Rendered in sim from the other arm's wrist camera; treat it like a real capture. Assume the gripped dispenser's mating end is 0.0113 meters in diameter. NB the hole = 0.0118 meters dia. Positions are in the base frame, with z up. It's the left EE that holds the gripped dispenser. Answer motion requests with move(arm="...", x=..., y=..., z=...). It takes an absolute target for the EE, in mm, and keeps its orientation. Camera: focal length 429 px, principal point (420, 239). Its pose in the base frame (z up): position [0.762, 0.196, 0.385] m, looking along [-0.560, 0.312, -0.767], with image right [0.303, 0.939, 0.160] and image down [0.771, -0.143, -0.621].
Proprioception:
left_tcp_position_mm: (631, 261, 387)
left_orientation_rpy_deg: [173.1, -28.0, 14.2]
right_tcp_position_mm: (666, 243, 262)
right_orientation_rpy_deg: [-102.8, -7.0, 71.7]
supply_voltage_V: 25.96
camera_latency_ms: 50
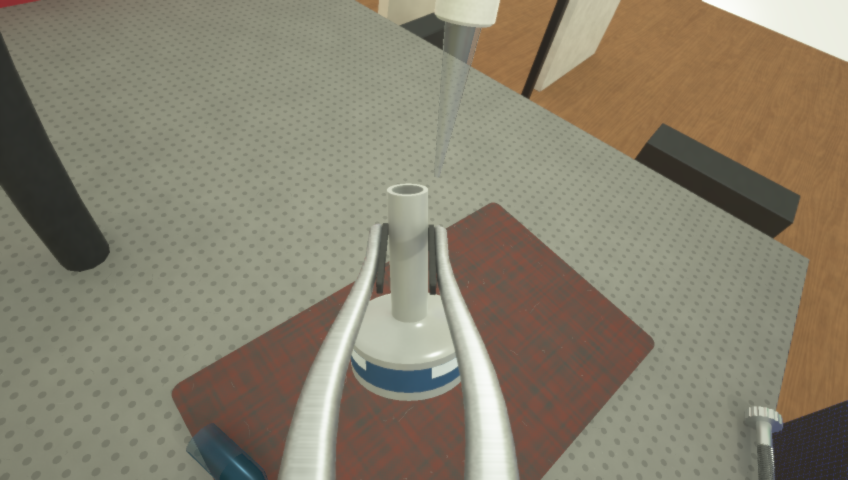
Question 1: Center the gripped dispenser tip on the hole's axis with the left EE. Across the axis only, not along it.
move(arm="left", x=630, y=250, z=386)
